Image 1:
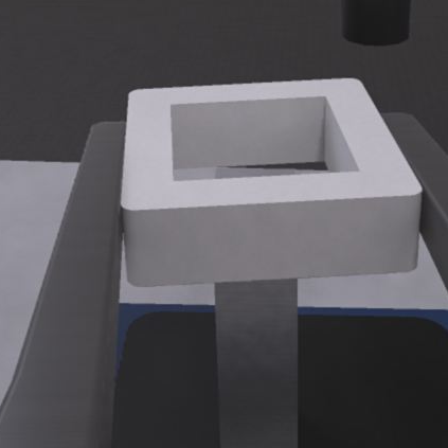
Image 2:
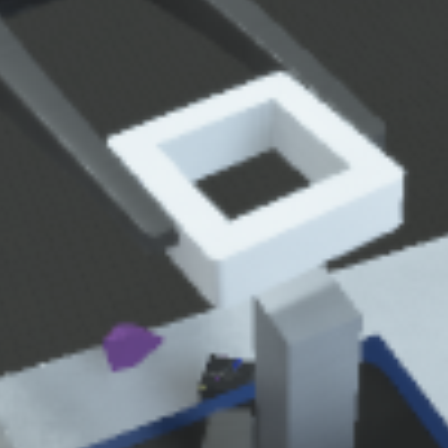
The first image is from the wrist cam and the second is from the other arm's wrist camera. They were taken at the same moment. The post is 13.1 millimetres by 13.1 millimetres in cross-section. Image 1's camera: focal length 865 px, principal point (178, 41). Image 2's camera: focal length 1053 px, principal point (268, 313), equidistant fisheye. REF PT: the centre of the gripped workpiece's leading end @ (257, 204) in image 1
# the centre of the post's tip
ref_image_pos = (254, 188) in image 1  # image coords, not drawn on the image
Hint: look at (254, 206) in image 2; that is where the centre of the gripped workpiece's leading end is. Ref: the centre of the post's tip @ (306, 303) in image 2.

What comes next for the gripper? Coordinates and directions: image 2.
Twist the gripped workpiece 7° clockwise, as seen from its upper end. Shift the gripped workpiece 8.3 mm to the right and 15.0 mm toward the viewer. Then guide it straight on.
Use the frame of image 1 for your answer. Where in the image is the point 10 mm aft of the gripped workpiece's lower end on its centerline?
(256, 139)
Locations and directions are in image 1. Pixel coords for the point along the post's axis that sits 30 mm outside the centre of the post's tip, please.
(251, 9)
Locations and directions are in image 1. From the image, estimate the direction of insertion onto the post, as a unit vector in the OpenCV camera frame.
[0.05, 0.94, 0.34]
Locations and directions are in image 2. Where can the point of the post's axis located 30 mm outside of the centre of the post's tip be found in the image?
(308, 154)
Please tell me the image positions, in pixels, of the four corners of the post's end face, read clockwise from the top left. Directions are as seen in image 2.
(251, 290), (323, 264), (362, 316), (288, 344)
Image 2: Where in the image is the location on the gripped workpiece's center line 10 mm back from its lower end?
(252, 158)
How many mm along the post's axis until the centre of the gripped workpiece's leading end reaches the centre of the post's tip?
7.4 mm
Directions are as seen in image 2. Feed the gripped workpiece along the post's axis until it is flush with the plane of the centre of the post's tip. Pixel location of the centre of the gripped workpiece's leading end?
(255, 239)
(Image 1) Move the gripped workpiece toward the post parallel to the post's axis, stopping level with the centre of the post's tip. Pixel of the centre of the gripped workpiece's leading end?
(258, 250)
